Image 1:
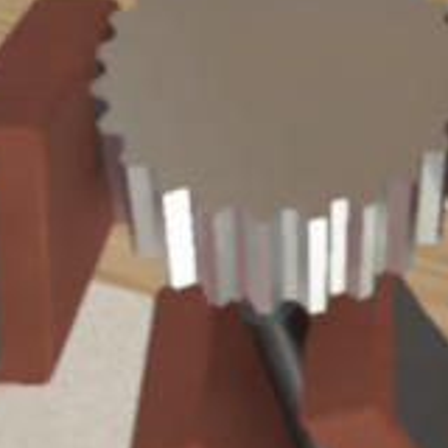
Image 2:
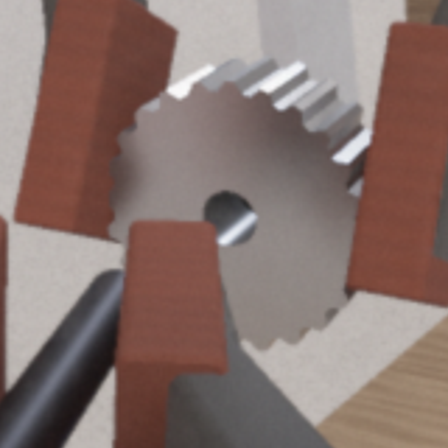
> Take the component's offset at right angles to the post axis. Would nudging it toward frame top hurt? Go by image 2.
Yes

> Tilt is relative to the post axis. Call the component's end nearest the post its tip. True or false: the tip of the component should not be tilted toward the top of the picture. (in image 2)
False

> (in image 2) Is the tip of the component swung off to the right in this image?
No.

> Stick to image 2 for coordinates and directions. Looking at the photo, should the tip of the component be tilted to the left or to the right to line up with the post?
To the right.

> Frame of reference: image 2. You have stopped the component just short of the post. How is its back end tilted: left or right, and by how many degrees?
Right, 12.3°

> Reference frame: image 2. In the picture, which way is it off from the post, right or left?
right
